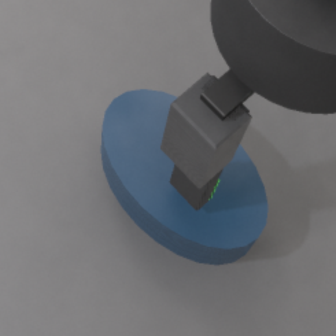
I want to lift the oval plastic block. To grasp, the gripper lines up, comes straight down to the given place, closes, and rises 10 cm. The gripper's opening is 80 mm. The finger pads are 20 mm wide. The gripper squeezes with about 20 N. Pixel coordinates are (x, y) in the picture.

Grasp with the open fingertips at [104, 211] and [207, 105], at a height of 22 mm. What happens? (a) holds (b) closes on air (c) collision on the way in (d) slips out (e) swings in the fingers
a
